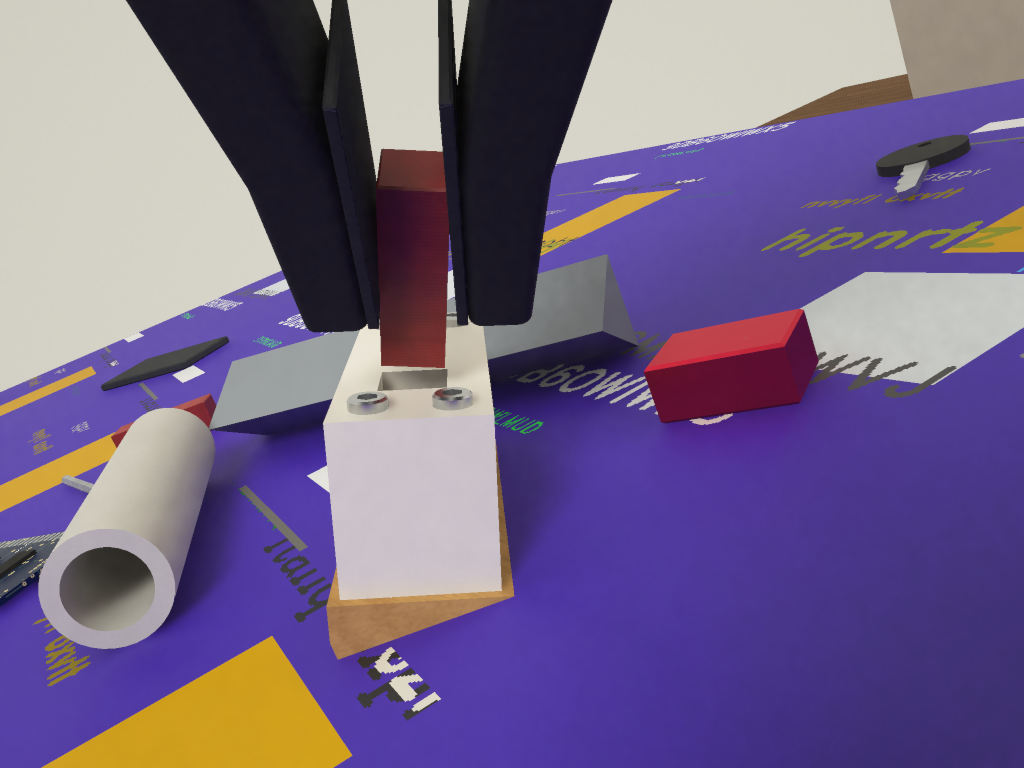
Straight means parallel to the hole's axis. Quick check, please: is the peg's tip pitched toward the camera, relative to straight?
No
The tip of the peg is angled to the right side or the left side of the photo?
It is angled to the left side.
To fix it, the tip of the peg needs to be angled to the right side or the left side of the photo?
It needs to be angled to the right side.
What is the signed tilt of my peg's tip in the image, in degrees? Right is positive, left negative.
-2.8°
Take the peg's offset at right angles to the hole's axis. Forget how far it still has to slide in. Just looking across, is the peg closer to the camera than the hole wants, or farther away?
closer
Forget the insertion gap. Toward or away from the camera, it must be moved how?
Away from the camera
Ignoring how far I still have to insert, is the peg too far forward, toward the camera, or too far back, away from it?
It's too far forward.
